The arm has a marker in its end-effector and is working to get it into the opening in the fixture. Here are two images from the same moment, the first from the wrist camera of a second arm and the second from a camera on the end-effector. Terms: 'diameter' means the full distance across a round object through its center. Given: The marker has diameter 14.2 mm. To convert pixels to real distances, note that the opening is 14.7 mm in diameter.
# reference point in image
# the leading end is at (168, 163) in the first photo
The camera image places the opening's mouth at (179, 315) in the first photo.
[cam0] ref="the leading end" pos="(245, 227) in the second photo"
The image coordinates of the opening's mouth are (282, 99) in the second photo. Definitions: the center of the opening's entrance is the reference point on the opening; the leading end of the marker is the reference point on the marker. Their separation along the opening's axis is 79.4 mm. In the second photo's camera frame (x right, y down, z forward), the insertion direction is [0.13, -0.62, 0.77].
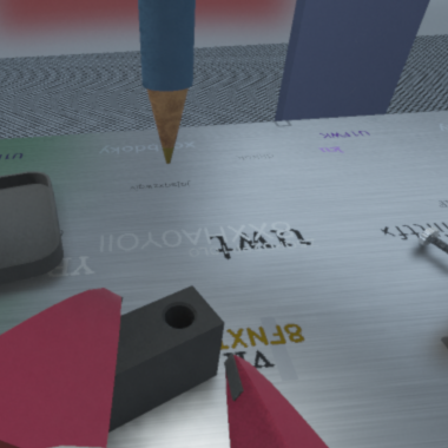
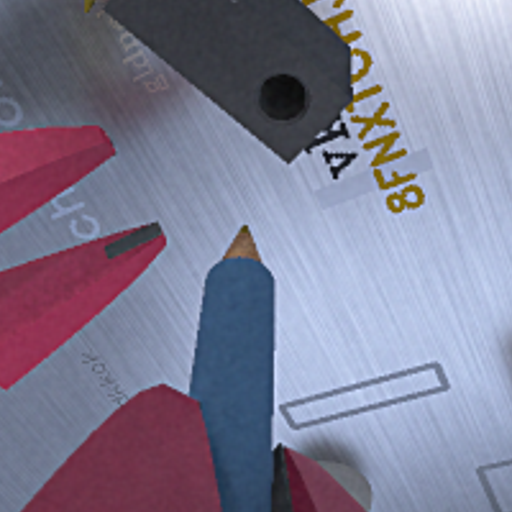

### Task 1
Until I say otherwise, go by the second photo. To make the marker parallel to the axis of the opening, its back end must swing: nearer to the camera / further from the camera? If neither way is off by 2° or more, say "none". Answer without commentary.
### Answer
none
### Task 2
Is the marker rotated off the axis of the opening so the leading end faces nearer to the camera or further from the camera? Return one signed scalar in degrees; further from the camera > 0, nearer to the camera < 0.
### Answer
1
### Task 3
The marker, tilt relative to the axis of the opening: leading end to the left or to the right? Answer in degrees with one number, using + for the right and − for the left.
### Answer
-3
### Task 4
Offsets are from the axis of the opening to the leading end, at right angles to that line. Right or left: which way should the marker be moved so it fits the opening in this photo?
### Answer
right
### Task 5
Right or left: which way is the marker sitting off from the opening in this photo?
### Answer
left
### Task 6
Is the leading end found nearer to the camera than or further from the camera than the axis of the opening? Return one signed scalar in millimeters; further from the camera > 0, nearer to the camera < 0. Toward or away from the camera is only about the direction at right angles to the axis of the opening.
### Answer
-2.1
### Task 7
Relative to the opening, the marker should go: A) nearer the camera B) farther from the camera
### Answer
B
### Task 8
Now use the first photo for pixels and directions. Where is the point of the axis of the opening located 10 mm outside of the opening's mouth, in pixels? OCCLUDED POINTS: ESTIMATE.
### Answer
(179, 301)
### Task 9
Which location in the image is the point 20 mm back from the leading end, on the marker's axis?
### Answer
(167, 95)
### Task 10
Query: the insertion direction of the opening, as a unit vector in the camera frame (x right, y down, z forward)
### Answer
[0.03, 0.71, 0.71]
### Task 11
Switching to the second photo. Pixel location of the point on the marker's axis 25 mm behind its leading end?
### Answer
(239, 292)
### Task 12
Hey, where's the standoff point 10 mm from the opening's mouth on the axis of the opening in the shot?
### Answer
(280, 112)
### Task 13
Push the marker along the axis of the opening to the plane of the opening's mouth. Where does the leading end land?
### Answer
(269, 90)
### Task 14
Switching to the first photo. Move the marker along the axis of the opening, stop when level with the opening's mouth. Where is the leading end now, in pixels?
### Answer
(171, 319)
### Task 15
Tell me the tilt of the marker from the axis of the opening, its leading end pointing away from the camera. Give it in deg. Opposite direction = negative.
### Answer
-3
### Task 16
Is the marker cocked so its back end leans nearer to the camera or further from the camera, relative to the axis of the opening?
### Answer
Further
